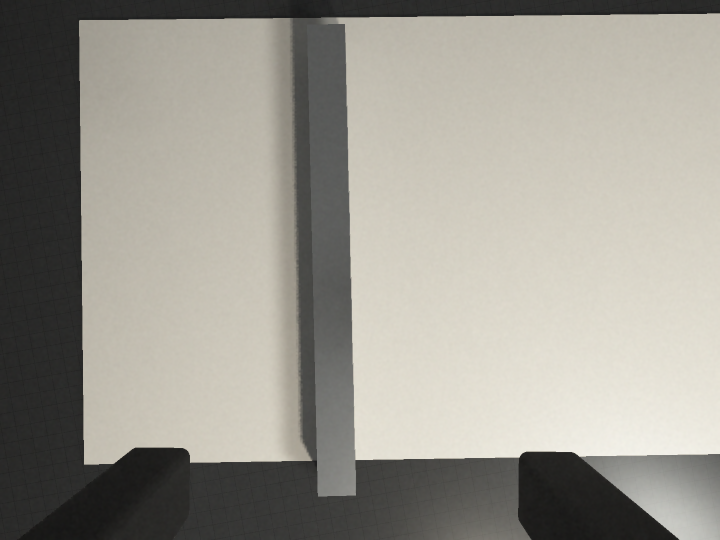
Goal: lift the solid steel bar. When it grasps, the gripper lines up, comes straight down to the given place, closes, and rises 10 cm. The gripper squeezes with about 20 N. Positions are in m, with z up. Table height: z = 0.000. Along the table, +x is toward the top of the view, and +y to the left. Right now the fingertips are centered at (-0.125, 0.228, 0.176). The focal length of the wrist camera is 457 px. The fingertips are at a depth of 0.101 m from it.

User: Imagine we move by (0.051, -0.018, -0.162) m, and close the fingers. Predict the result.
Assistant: A finger hits the solid steel bar on the way in.

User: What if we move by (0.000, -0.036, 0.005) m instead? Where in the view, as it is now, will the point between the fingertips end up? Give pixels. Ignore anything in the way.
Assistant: (528, 493)

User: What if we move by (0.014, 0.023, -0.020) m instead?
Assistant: (266, 395)
